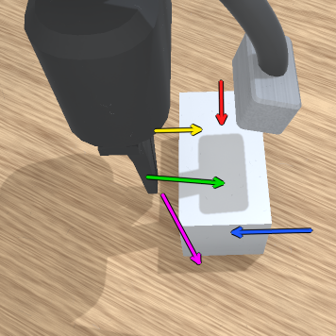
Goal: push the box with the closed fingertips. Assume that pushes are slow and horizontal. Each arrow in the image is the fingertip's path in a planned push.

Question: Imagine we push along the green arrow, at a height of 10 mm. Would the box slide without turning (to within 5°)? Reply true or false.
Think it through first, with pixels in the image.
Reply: The push goes from (147, 177) to (222, 183).
In the image, it goes mostly right.
The center of mass is at (221, 172). Projected to the push's height, it's at (220, 183).
The push's line passes through the center of mass.
Pushing right, through the center of mass, slides it with almost no turn.
Answer: true
